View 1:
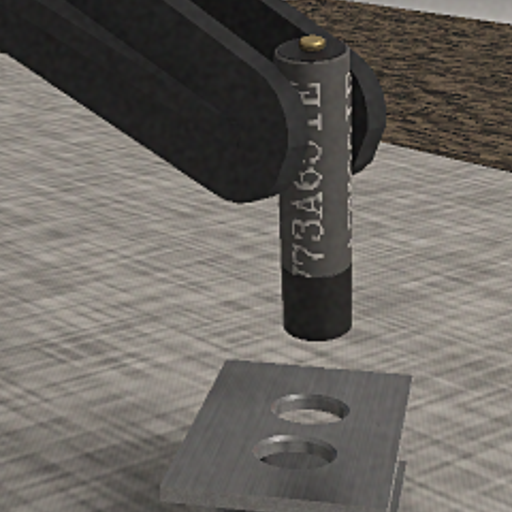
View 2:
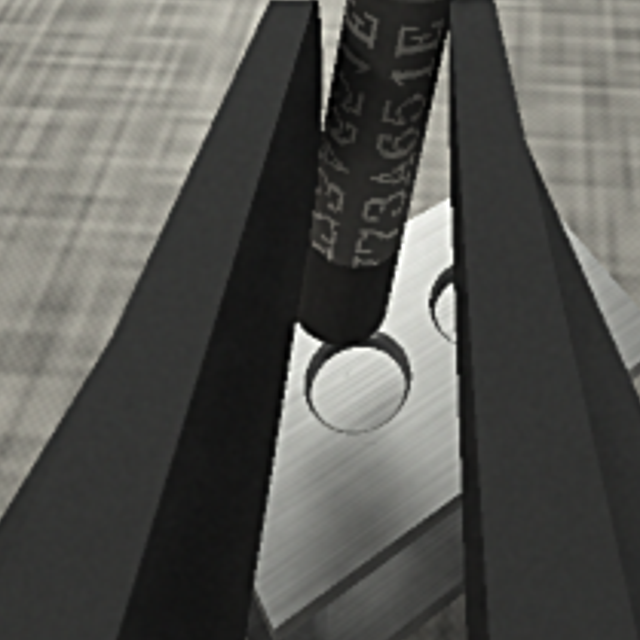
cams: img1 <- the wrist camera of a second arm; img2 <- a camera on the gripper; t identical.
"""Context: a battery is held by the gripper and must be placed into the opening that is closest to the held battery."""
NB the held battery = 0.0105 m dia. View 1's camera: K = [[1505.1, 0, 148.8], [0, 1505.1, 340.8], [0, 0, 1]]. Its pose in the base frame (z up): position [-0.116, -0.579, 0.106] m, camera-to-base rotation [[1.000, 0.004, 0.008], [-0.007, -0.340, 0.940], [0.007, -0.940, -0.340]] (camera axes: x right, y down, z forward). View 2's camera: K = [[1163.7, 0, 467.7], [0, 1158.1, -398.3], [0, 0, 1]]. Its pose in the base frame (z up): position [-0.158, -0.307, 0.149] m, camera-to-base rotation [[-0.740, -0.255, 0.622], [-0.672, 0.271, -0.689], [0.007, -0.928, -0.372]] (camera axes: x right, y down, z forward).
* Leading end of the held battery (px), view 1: (317, 326)
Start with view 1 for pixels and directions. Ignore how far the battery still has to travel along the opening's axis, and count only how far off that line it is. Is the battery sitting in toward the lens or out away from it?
out
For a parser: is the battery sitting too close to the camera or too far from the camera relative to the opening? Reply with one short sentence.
It is too far from the camera.
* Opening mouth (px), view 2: (357, 378)
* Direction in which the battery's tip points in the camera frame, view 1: [0.07, 0.86, 0.50]
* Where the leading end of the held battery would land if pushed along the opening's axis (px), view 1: (313, 404)
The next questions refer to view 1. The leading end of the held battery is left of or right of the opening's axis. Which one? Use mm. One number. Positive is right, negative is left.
0.6
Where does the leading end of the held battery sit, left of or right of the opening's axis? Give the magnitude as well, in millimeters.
Right, 0.6 mm
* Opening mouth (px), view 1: (310, 408)
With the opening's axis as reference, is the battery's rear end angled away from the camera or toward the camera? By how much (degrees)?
Toward, 11°
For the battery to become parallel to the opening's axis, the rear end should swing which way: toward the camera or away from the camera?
Away
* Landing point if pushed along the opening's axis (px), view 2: (343, 384)
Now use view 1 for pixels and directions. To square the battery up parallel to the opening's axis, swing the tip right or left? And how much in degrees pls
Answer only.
Left, 3°
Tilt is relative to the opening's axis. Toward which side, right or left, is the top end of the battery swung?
left
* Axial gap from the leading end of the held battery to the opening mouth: 12.9 mm
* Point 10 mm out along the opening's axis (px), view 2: (355, 317)
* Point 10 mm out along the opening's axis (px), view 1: (312, 347)
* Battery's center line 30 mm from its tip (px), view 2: (384, 80)
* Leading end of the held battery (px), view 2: (339, 304)
